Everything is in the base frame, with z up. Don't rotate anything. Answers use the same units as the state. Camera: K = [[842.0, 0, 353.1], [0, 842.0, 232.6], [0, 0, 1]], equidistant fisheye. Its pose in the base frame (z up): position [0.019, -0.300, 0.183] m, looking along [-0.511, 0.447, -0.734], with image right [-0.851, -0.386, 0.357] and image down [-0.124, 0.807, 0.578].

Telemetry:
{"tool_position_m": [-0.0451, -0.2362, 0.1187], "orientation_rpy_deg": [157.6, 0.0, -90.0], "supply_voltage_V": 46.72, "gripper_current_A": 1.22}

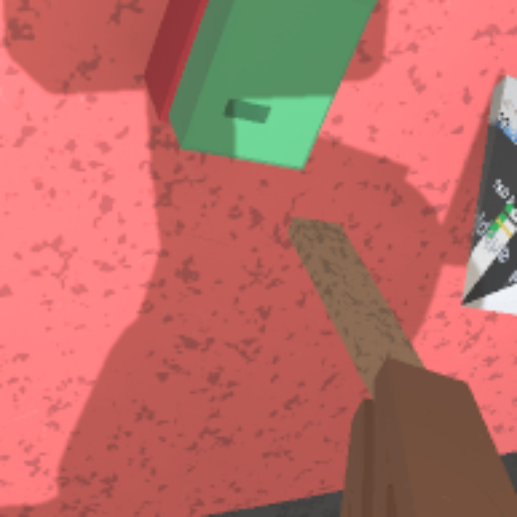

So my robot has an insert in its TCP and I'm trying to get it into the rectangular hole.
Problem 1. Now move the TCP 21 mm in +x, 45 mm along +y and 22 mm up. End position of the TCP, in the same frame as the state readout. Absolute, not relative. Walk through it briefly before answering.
Now at [-0.0451, -0.2362, 0.1187]
Move by [0.0210, 0.0450, 0.0220]
x: -0.0451 + 0.0210 = -0.0241
y: -0.2362 + 0.0450 = -0.1912
z: 0.1187 + 0.0220 = 0.1407
So: [-0.0241, -0.1912, 0.1407]
